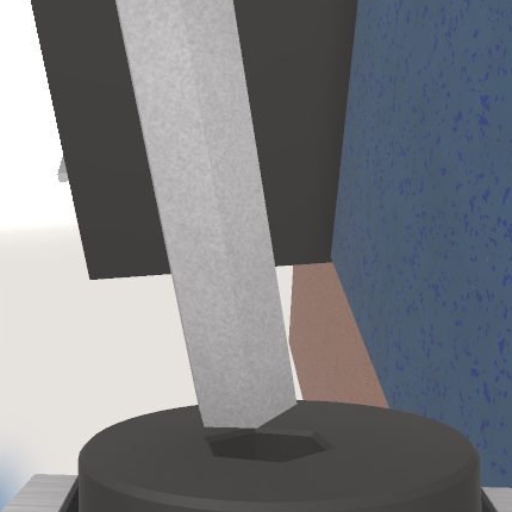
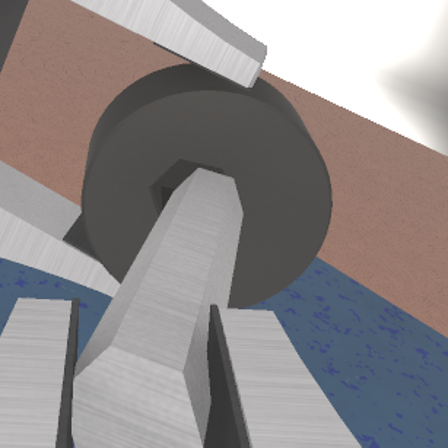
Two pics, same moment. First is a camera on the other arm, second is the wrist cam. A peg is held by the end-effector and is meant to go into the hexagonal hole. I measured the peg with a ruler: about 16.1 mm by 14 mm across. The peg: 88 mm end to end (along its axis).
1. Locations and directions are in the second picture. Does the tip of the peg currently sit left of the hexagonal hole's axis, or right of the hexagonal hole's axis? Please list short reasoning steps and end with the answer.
Tip at (208, 202), hexagonal hole at (191, 197)
Gap along the axis ≈ 5.3 mm
Pushed straight in, it lands at (205, 190)
Its miss has a component of 15.6 px right
Scale that way ≈ 4.31 px/mm
Offset = 15.6 / 4.31 = 3.6 mm
Final answer: right

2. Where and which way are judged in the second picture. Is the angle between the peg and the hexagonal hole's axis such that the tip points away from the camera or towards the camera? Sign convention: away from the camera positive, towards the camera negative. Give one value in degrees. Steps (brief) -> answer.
Tip at (208, 202)
50 mm back along its center line: (177, 285)
If it were straight, that would be at (237, 361)
The difference has a component of 72.1 px towards the camera
At about 5.36 px/mm, that's 72.1 / 5.36 = 13.5 mm
Its rear end leans asin(13.5 / 50) = 16° that way, so its tip points away from the camera
Final answer: 16

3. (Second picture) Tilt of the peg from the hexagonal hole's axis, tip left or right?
right

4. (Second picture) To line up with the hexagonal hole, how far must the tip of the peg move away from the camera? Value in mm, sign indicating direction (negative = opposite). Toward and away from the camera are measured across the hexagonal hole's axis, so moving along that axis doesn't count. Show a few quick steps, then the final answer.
The second picture: tip at (208, 202), hexagonal hole at (191, 197)
The first picture: tip at (245, 403), hexagonal hole at (266, 442)
Let g be the gap along the axis, d the offset away from the second picture's camera, and s the offset to the right in the second picture
s ≈ 3.6 mm
In the second picture it looks 1.5 mm out along the axis: 0.49 g + 0.87 d - 0.02 s = 1.5
In the first picture it looks 5.7 mm out along the axis: 0.97 g + 0.14 d + 0.21 s = 5.7
Solving: g = 5.3 mm, d = -1.2 mm
Final answer: 1.2
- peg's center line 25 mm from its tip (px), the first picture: (216, 244)
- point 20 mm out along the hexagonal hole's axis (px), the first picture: (264, 307)
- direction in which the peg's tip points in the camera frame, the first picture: [0.17, 0.96, 0.24]
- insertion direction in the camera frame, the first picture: [0.02, 1.00, -0.03]
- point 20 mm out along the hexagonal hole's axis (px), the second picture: (198, 245)
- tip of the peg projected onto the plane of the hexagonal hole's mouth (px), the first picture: (246, 438)

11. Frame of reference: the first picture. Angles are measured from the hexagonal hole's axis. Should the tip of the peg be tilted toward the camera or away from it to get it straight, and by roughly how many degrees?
Toward the camera, 16°

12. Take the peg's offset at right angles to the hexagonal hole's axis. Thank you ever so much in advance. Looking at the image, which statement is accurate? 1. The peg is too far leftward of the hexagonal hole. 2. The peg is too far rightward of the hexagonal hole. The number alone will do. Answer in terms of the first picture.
1

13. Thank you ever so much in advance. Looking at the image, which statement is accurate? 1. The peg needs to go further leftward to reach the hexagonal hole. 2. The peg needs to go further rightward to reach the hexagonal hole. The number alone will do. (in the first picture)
2

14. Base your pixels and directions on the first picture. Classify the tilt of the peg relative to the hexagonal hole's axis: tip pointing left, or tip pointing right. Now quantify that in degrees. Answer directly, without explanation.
8° right

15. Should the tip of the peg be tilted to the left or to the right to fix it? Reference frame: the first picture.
The tip should be tilted to the left.
